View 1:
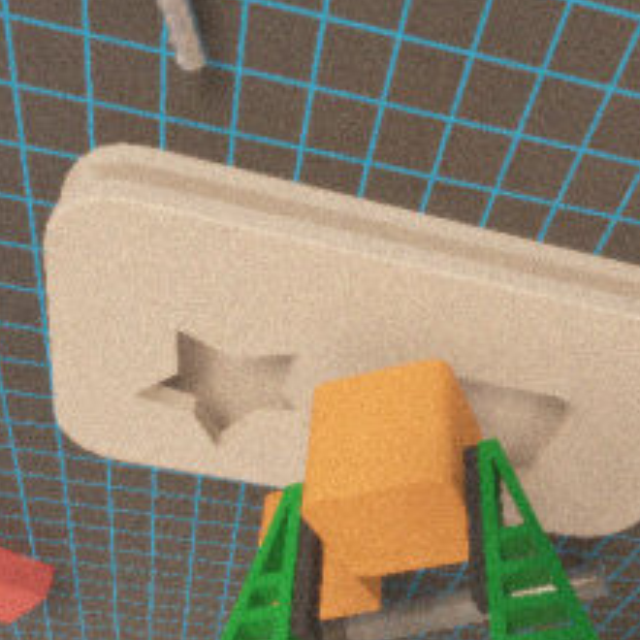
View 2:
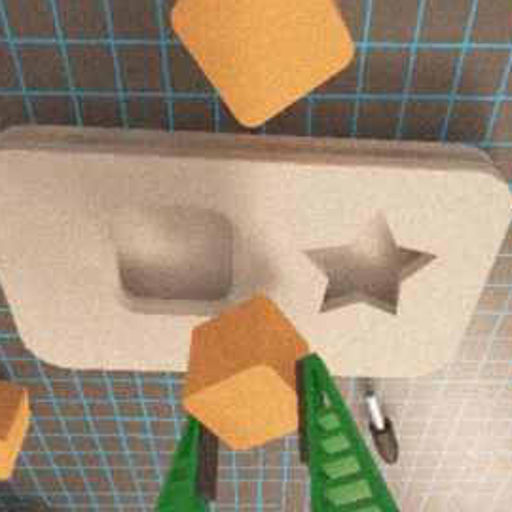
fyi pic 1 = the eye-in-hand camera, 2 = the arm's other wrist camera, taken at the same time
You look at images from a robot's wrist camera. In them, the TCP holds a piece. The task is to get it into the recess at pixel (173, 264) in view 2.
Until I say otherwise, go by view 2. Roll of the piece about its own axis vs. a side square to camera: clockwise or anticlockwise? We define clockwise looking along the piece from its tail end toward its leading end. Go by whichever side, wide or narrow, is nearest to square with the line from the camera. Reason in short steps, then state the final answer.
Across its leading end, its midline runs from [214, 358] to [291, 322]
Square to the camera, that would run from [205, 340] to [297, 341]
So it's rolled about 34° anticlockwise
Answer: Anticlockwise
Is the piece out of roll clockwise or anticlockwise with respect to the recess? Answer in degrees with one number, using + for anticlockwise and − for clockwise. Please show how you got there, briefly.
Across its leading end, its midline runs from [214, 358] to [291, 322]
Matched to the recess, that would run from [205, 339] to [297, 342]
So it's rolled about 36° anticlockwise
Answer: 36
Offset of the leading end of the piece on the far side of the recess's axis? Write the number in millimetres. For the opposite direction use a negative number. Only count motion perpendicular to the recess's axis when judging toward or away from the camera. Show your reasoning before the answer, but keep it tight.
View 2: leading end at [251, 341], recess at [173, 264]
View 1: leading end at [400, 415], recess at [478, 440]
Let g be the gap along the axis, d the offset away from view 2's camera, and s the offset to the right in view 2
s ≈ 21.1 mm
In view 2 it looks 14.7 mm out along the axis: 0.6 g + 0.79 d - 0.1 s = 14.7
In view 1 it looks -4.9 mm out along the axis: 0.8 g - 0.54 d - 0.27 s = -4.9
Solving: g = 10.2 mm, d = 13.6 mm
Answer: 13.6
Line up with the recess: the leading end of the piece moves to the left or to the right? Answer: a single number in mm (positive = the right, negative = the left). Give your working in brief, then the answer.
Leading end at [251, 341], recess at [173, 264]
Gap along the axis ≈ 10.1 mm
Pushed straight in, it lands at [251, 314]
Its miss has a component of 83.1 px to the right
Scale that way ≈ 3.94 px/mm
Offset = 83.1 / 3.94 = 21.1 mm
Answer: -21.1
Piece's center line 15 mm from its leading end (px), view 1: [398, 490]
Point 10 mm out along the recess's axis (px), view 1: [480, 483]
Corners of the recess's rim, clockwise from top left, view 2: [103, 209], [233, 214], [232, 311], [120, 308]
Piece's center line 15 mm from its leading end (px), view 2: [250, 385]
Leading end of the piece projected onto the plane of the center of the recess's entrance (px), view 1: [401, 369]
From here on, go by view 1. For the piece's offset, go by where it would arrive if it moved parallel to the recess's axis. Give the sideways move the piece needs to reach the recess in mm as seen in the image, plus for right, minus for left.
+13.9 mm
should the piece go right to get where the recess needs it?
yes
